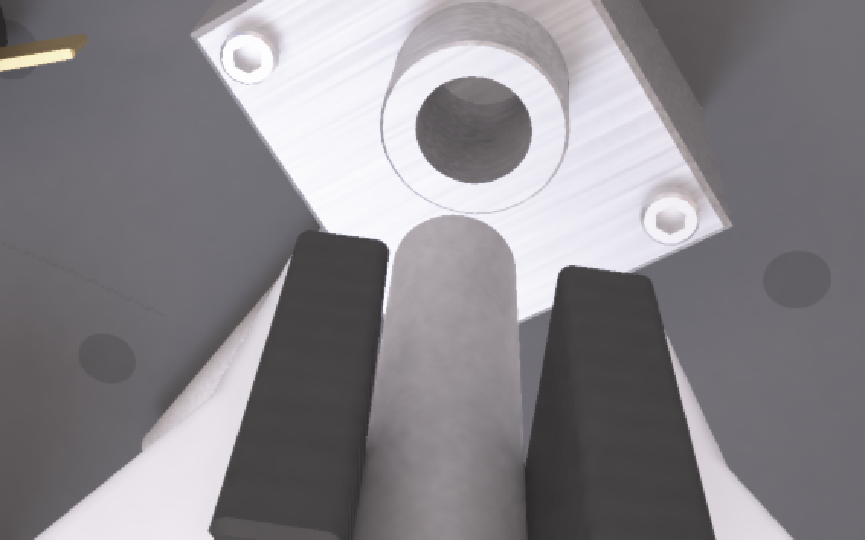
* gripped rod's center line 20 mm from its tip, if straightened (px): (433, 413)
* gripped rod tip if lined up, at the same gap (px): (449, 297)
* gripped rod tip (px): (453, 270)
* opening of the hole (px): (473, 130)
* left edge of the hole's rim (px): (415, 122)
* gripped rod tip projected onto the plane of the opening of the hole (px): (476, 109)

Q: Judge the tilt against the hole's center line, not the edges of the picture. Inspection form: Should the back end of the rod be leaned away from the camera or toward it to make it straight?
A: The back end should be leaned 3° away from the camera.

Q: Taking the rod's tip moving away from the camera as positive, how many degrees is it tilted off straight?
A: 3°
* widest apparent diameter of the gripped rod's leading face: 123 px
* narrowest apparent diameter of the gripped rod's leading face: 110 px
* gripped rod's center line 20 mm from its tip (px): (447, 403)

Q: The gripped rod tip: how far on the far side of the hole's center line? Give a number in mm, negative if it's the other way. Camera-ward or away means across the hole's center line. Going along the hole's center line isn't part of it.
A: -2.6

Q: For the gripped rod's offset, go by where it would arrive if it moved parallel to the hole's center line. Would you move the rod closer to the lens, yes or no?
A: No
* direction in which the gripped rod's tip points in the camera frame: [0.10, -0.33, 0.94]

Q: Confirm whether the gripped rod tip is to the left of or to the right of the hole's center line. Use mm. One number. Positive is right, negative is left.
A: 0.0
